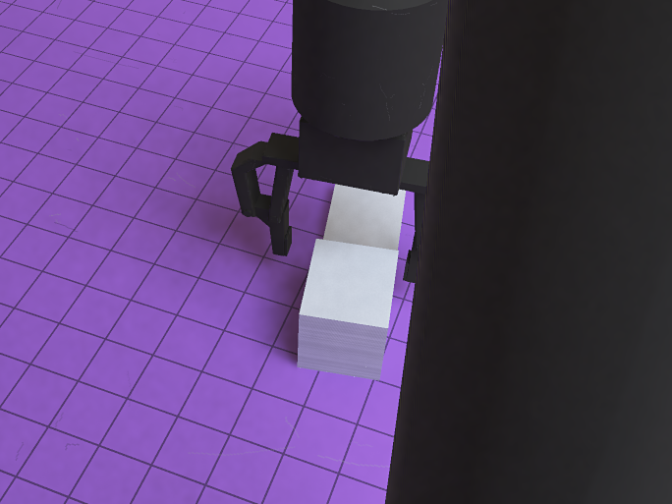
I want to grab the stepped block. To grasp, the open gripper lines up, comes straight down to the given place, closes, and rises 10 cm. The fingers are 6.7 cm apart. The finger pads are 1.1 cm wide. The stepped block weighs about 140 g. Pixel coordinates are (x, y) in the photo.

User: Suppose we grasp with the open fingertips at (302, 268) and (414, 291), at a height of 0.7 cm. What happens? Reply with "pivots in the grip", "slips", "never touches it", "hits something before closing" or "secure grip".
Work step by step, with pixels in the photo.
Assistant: Way in: clear.
The fingers overlap it by 0.4 cm from their tips.
Width at the pads: 4.5 cm
Once gripped, the pads press on it head-on.
Weight: about 140 g
Center of mass: (351, 288), 1.8 cm horizontally from the middle of where it's gripped
The pads can hold that.
Answer: secure grip
